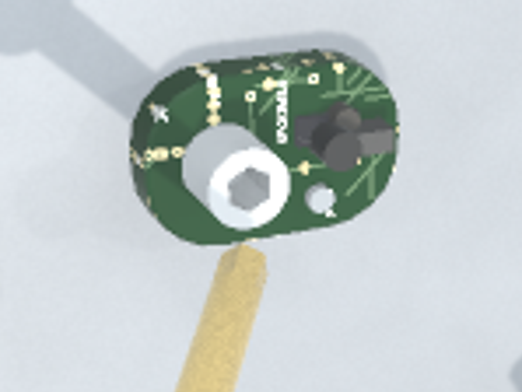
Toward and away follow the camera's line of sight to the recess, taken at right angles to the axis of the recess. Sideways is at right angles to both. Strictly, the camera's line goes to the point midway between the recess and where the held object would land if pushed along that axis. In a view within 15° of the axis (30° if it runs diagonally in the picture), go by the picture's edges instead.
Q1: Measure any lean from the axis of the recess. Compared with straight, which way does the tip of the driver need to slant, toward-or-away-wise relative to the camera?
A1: Toward the camera

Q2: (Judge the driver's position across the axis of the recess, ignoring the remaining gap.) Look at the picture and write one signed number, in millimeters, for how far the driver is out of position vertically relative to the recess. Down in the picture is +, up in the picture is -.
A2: +8 mm

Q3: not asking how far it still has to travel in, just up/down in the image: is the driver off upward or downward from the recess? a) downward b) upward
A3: a

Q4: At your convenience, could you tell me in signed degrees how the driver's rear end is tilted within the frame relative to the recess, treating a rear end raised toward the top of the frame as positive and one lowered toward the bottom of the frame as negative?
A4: -23.1°

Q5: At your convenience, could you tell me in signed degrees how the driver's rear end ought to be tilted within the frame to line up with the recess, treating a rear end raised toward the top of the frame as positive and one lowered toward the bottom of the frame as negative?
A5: +23.1°
